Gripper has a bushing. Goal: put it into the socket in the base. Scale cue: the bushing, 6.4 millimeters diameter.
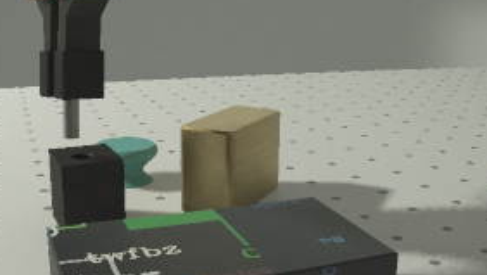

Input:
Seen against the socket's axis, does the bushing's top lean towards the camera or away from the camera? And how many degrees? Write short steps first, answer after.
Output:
If it were straight, the bushing would be seen about 76° from end-on
It's seen about 82° from end-on
Its top leans 82 - 76 = 6° away from the camera, so its tip points towards the camera
Answer: 6° away

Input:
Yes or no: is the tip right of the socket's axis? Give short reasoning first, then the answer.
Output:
Tip at (71, 137), socket at (82, 156)
Gap along the axis ≈ 7.8 mm
Pushed straight in, it lands at (72, 157)
Its miss has a component of 10.0 px left
Scale that way ≈ 2.56 px/mm
Offset = 10.0 / 2.56 = 3.9 mm
Answer: No

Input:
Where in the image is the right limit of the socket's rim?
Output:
(92, 155)

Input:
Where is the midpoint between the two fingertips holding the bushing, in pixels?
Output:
(71, 97)

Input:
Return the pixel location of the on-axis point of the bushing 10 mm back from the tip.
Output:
(71, 111)

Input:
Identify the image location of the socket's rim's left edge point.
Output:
(72, 156)

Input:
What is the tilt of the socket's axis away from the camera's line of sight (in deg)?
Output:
75

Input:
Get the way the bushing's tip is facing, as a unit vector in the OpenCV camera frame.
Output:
[-0.01, 0.99, 0.11]

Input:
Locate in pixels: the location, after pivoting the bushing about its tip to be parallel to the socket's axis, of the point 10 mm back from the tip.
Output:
(70, 112)
